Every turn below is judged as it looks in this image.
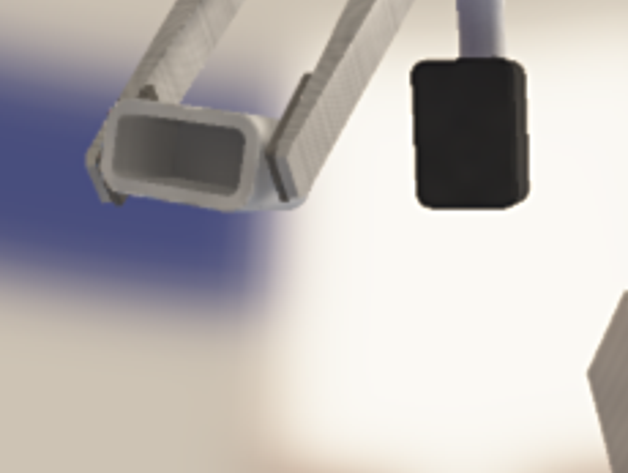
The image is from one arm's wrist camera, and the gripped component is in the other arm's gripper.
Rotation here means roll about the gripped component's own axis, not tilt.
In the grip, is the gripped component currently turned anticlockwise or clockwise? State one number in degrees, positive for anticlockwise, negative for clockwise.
-10
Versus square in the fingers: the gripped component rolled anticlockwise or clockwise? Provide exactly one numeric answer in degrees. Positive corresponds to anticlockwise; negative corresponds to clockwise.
-10
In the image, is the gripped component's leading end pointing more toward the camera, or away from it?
Toward
